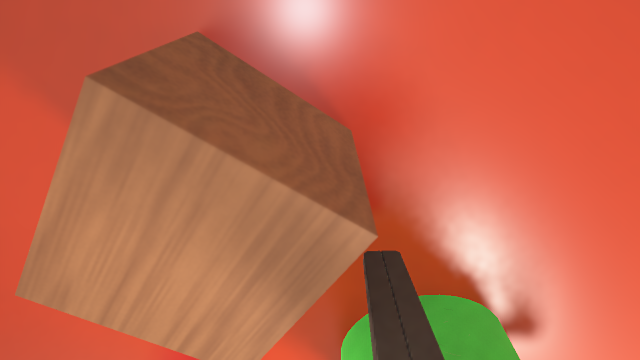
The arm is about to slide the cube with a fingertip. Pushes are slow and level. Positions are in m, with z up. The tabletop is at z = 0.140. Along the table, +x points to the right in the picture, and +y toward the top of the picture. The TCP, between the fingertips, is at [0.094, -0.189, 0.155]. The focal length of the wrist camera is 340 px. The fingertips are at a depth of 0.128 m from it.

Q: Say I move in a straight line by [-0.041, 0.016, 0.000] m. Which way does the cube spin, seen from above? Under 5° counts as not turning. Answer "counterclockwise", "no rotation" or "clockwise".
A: clockwise

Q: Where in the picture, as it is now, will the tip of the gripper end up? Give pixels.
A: [266, 222]

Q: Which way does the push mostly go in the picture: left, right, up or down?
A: left

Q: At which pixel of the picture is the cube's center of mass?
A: [220, 194]

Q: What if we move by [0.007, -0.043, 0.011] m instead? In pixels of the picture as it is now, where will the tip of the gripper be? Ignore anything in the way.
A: [393, 352]

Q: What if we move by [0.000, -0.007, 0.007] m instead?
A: [382, 283]

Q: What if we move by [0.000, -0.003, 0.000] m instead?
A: [379, 260]
